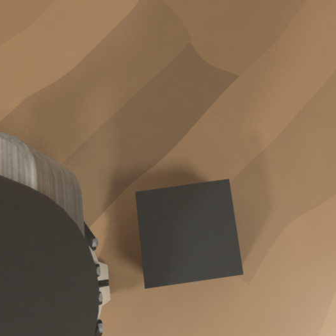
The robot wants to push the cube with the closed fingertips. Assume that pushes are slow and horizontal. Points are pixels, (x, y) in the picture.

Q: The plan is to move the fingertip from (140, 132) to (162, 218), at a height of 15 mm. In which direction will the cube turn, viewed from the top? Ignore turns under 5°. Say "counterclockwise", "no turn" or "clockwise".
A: counterclockwise
